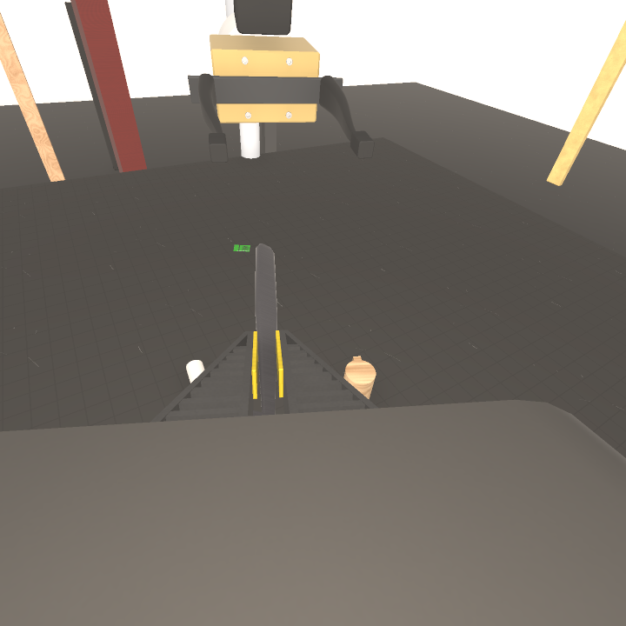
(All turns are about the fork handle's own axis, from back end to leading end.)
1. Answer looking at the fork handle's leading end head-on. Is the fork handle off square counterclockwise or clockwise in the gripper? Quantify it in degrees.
Counterclockwise, 29°
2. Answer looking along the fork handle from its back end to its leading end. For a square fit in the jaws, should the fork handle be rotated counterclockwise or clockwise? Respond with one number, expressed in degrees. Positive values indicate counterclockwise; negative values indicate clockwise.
29
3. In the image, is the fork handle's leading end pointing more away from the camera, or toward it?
Away
